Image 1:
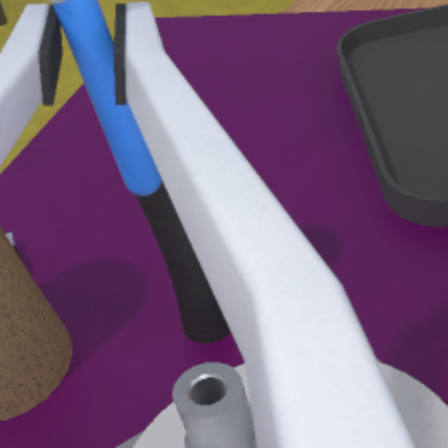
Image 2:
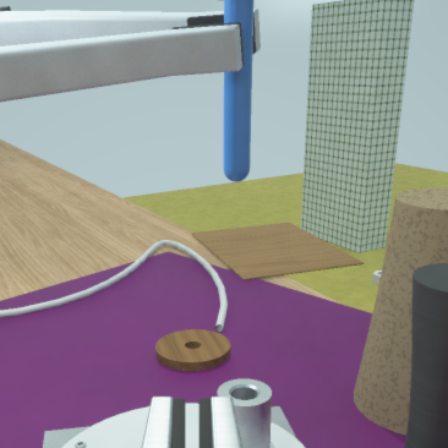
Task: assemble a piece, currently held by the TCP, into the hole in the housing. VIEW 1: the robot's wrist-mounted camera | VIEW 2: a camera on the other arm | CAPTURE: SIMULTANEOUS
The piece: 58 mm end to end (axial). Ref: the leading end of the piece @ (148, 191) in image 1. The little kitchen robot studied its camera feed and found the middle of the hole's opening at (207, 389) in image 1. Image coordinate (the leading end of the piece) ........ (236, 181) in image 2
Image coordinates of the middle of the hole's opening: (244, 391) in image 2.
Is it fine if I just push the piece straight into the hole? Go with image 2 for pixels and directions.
No. Swing the piece's rear end 3° toward the camera, pivoting on its leading end. Move the piece 3 mm right and 1 mm away from the camera. Then slide it straight in.
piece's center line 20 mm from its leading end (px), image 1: (119, 115)
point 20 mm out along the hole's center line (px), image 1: (192, 346)
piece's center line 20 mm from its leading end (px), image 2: (237, 111)
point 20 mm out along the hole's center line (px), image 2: (244, 342)
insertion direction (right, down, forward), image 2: [0.03, 0.89, 0.45]
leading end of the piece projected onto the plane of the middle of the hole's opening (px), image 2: (236, 393)
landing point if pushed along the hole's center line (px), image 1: (214, 395)
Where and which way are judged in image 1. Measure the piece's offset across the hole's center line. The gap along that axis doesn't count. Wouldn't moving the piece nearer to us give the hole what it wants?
No
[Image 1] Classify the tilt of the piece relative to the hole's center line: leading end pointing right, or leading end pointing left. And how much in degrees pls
3° right
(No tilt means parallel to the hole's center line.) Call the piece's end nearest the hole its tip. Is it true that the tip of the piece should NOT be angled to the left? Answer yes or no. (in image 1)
no
